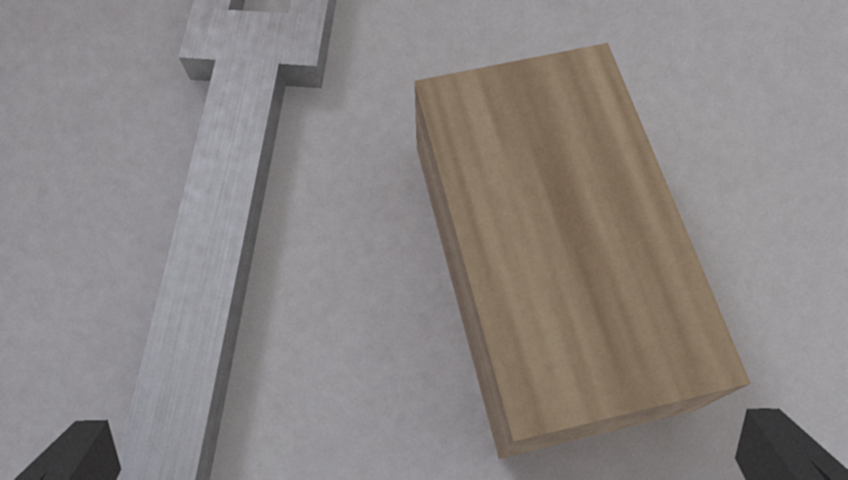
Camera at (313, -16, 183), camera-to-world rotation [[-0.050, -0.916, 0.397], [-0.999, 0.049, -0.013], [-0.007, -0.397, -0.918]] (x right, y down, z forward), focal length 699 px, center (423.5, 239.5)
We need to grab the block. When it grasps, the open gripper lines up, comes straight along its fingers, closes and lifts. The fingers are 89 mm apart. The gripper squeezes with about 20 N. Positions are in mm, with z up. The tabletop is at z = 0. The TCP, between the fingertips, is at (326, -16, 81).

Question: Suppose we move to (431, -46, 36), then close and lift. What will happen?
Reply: It slips out as the fingers close.

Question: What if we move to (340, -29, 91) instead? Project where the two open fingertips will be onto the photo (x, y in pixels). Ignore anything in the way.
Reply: (189, 327) and (837, 315)

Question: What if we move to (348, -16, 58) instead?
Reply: (181, 342) and (662, 333)

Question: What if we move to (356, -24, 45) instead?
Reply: (240, 318) and (671, 310)
